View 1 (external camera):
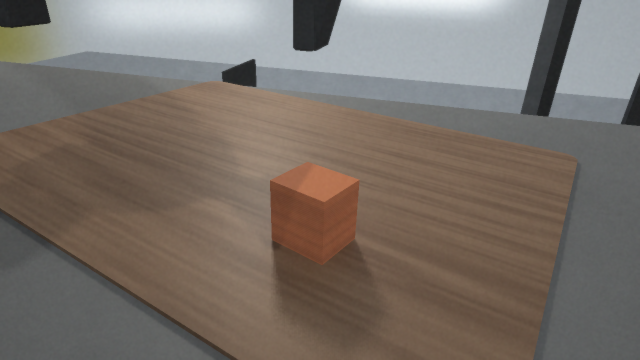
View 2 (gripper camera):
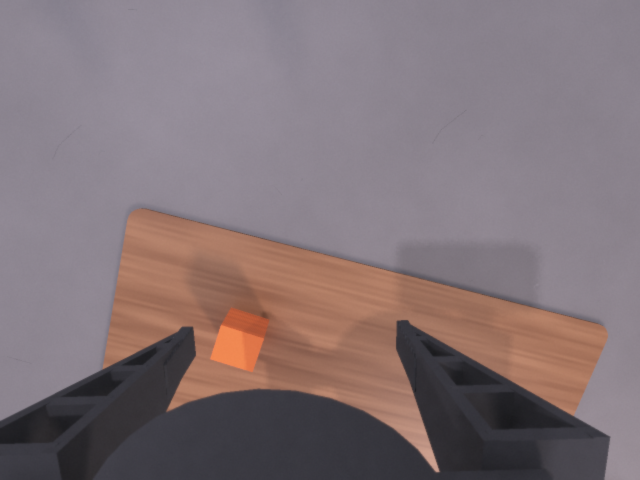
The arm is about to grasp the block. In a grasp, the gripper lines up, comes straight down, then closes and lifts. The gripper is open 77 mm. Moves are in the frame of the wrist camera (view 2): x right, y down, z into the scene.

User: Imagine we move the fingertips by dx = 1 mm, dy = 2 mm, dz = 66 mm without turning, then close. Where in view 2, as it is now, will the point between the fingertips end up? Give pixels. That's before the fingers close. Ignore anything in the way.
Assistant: (304, 311)

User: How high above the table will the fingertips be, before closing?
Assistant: 8 mm

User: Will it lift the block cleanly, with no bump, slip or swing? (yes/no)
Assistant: no
